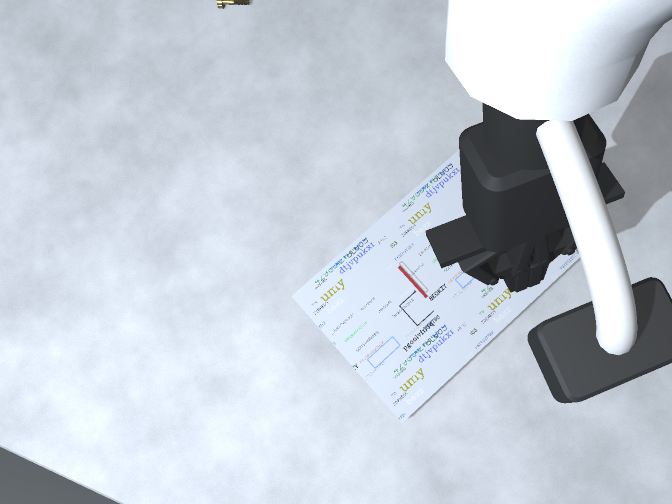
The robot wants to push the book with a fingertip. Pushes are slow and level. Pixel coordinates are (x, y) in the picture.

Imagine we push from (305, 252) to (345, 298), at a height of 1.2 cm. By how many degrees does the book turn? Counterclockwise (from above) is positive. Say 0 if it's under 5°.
15
